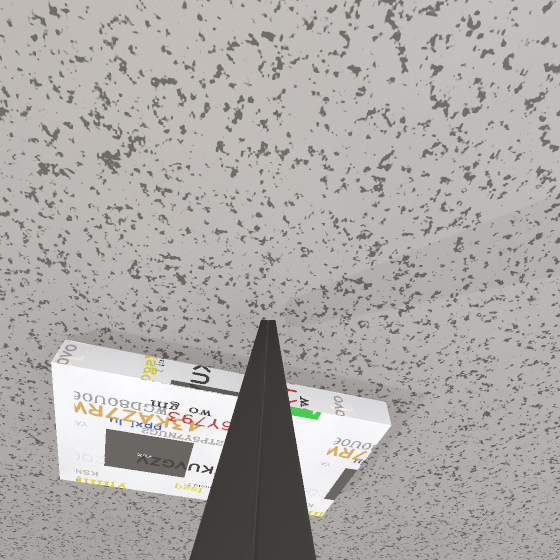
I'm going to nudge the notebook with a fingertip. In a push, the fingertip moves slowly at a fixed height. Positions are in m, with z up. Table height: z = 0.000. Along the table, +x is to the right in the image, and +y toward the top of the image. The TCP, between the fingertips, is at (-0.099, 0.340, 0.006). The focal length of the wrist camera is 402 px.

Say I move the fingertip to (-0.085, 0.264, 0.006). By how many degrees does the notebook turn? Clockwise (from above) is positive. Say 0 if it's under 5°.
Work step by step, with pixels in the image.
The push goes from (269, 330) to (298, 437).
In the image, it goes mostly down.
The center of mass is at (214, 442).
The push's line passes right of the center of mass.
Pushing down, right of the center of mass, turns it clockwise.
Answer: 24
